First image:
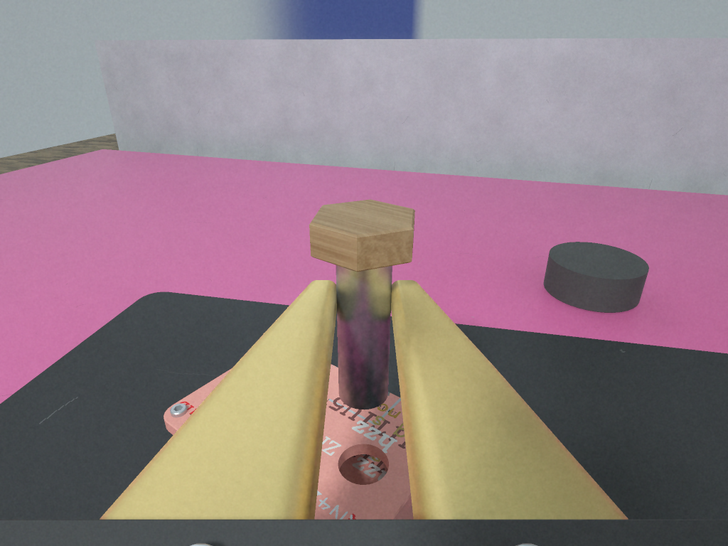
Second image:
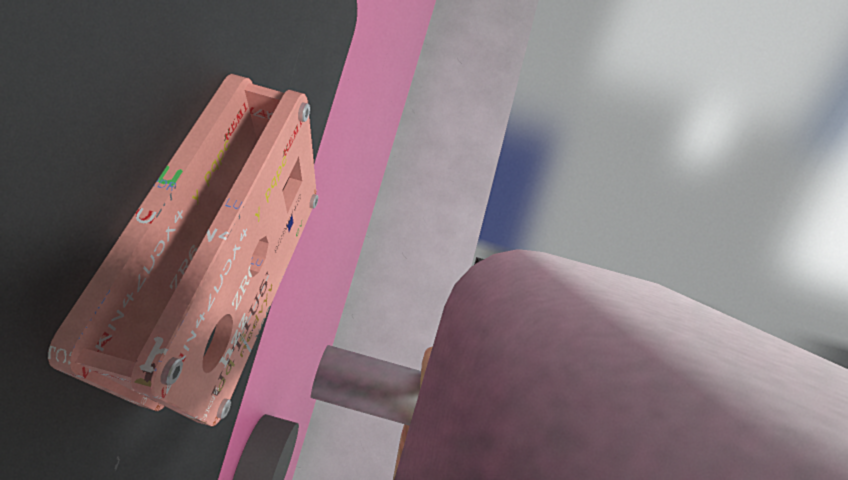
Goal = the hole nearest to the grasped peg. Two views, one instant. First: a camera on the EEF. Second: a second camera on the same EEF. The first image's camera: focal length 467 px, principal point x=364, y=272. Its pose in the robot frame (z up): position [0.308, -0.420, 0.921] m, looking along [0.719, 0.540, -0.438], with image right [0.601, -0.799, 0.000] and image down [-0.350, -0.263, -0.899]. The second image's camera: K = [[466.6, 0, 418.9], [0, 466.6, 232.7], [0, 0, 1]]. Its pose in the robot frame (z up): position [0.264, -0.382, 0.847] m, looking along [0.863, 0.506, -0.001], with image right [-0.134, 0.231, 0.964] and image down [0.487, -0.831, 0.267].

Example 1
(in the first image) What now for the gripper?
It's lined up and straight, so slide it straight in.
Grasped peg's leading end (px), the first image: x=363, y=392
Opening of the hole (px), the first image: x=363, y=463
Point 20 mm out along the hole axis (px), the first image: x=363, y=414
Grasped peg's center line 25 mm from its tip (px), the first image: x=363, y=317
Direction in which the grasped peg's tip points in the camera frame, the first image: [-0.01, 0.90, 0.43]
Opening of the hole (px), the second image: x=218, y=343
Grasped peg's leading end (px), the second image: x=320, y=371
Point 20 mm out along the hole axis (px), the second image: x=290, y=363
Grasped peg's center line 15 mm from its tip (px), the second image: x=374, y=386
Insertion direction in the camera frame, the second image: [-0.96, -0.27, 0.00]
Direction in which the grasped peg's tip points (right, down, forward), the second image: [-0.96, -0.27, 0.00]
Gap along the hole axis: 28 mm
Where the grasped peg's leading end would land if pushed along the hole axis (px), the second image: x=218, y=342
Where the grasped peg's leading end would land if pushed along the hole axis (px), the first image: x=363, y=462
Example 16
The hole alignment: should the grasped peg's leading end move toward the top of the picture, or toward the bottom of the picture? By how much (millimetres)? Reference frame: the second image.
0 mm
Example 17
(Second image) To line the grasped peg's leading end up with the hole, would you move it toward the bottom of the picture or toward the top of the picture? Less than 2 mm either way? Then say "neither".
neither
